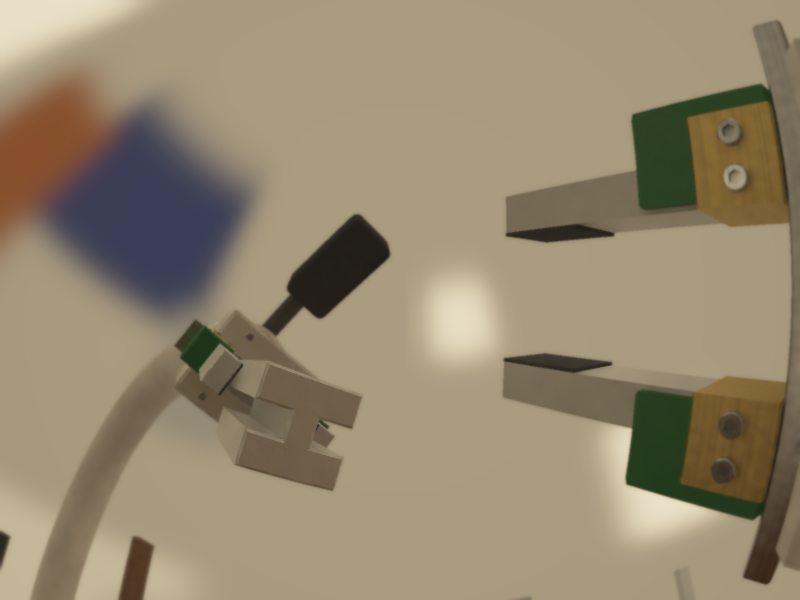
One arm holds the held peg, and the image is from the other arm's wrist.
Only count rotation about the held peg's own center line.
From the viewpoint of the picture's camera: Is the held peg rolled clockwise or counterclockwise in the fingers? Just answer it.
counterclockwise
